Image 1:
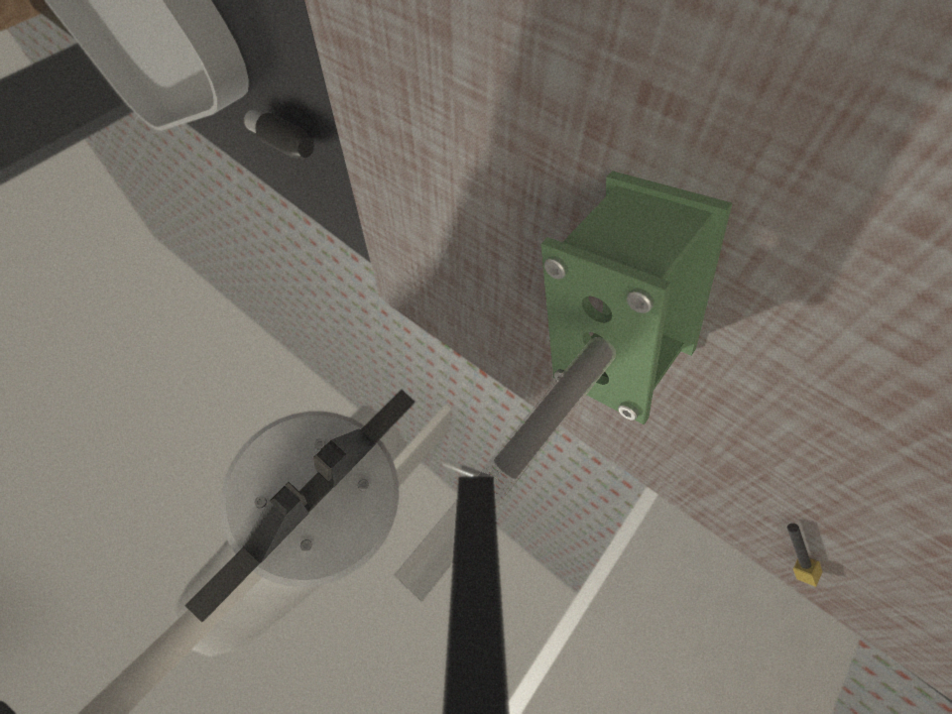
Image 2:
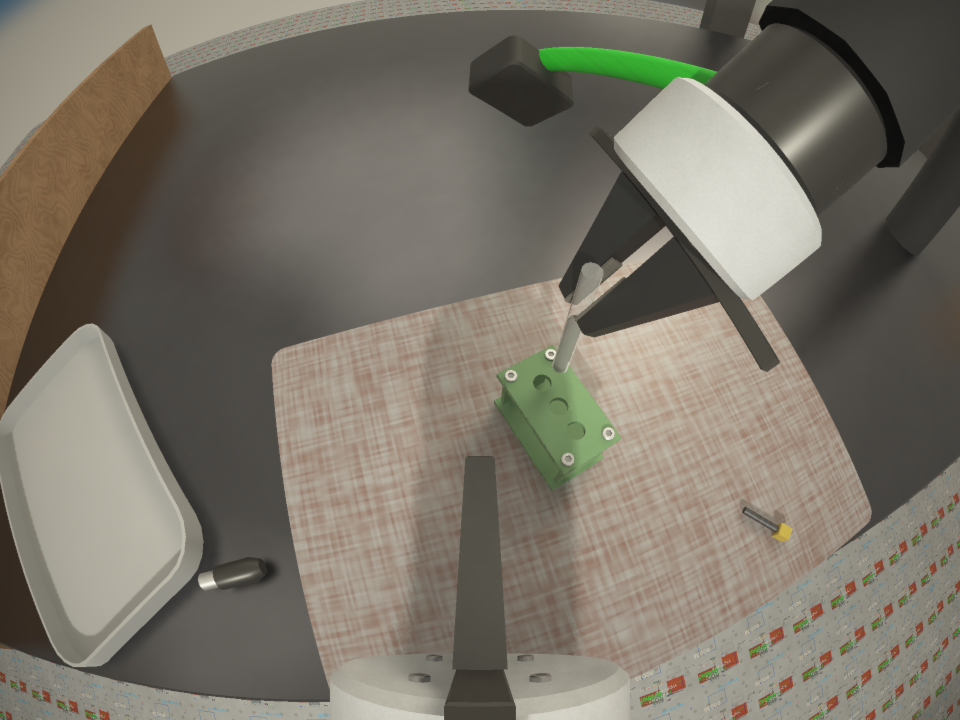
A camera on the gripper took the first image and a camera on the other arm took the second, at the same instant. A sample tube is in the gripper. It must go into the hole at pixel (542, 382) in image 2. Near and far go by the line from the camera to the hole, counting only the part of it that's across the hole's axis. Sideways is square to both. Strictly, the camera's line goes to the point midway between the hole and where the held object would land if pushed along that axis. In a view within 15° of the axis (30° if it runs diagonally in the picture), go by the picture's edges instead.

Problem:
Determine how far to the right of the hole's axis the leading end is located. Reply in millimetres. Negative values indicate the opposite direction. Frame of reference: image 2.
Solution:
5.9

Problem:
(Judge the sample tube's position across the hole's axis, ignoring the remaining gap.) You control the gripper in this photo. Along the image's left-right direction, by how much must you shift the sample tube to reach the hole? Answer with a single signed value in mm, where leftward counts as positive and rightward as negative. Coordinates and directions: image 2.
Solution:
+5.9 mm

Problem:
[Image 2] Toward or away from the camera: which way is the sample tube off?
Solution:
Away from the camera

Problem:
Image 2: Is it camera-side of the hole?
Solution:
No.
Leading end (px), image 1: (604, 347)
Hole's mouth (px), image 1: (596, 309)
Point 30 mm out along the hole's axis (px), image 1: (535, 382)
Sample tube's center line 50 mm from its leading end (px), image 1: (487, 490)
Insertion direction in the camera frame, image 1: [0.62, -0.67, 0.40]
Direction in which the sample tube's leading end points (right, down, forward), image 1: [0.64, -0.68, 0.37]
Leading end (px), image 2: (559, 367)
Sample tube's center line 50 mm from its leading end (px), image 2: (578, 313)
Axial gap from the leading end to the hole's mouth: 10.2 mm
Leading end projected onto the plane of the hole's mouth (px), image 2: (556, 376)
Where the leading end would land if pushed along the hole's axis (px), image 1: (623, 322)
